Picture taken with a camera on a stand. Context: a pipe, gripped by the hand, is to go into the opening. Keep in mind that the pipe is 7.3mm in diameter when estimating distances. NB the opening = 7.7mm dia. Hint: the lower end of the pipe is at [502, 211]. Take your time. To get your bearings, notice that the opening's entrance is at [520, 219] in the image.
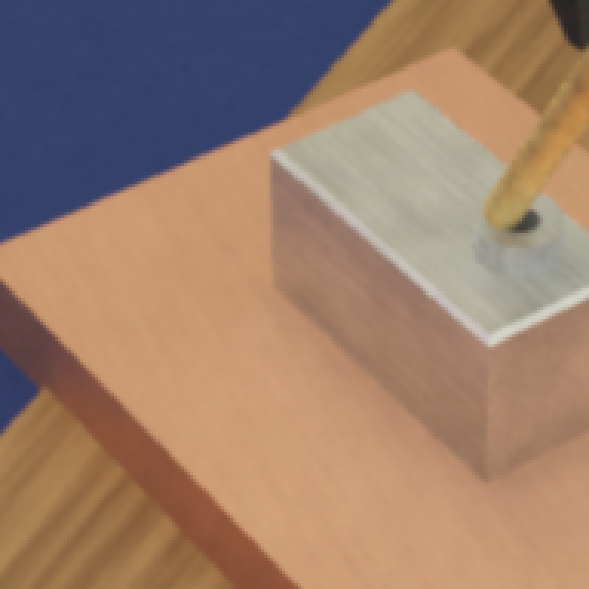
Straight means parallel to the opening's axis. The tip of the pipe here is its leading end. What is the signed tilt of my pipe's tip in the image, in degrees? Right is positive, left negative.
-13.5°

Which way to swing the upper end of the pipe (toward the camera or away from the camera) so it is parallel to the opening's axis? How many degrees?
away, 29.4°

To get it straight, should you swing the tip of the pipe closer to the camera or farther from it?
closer
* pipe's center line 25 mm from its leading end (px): [536, 161]
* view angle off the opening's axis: 50.8°
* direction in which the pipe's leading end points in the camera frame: [-0.18, 0.44, 0.88]
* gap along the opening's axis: 2.1 mm
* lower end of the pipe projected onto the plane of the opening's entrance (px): [502, 220]
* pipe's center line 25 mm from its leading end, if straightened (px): [504, 101]
